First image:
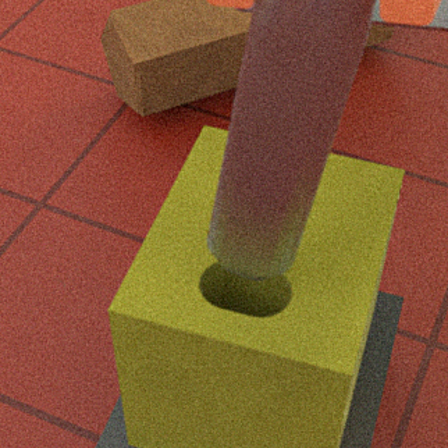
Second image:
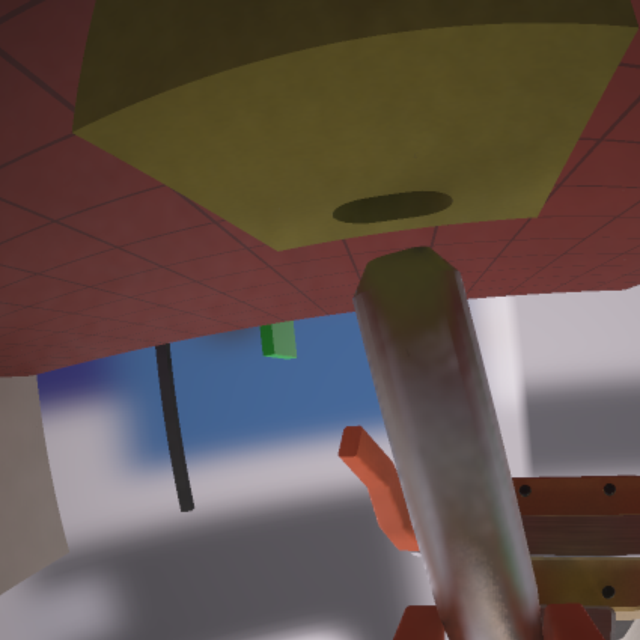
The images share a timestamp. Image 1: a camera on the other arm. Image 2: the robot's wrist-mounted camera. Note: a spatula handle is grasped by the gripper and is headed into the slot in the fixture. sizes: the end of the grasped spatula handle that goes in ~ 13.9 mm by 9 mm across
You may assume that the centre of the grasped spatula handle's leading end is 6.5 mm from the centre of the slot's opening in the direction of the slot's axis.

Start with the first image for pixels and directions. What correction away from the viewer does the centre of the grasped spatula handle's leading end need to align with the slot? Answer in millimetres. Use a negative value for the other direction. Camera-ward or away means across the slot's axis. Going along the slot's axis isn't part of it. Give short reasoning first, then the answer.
The first image: leading end at (246, 263), slot at (245, 287)
The second image: leading end at (398, 256), slot at (392, 208)
Let g be the gap along the axis, d the offset away from the first image's camera, and s the offset to the right in the first image
s ≈ 0.0 mm
In the first image it looks 3.7 mm out along the axis: 0.63 g + 0.78 d = 3.7
In the second image it looks 6.3 mm out along the axis: 0.95 g - 0.3 d - 0.11 s = 6.3
Solving: g = 6.5 mm, d = -0.5 mm
Answer: 0.5
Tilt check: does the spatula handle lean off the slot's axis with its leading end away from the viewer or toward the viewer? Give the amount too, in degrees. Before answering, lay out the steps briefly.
Leading end at (246, 263)
30 mm back along its center line: (283, 122)
If it were straight, that would be at (252, 115)
The difference has a component of 3.4 px toward the viewer
At about 4.94 px/mm, that's 3.4 / 4.94 = 0.7 mm
Its tail end leans asin(0.7 / 30) = 1° that way, so its leading end points away from the viewer
Answer: Away, 1°
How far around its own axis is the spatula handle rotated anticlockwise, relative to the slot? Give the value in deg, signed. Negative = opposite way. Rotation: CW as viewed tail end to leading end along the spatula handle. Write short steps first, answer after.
Across its leading end, its midline runs from (221, 255) to (271, 272)
Matched to the slot, that would run from (221, 255) to (271, 272)
So it's rolled about 0°
Answer: 0
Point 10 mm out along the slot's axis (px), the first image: (247, 247)
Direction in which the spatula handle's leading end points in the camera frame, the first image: [-0.17, 0.66, 0.74]
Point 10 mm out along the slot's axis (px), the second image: (400, 282)
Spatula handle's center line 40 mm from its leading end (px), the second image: (476, 557)
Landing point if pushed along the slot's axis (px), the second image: (394, 208)
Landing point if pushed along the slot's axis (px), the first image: (245, 289)
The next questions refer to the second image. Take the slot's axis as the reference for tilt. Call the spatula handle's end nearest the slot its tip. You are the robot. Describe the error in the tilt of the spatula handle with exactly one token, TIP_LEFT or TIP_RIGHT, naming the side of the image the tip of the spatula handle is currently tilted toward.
TIP_LEFT
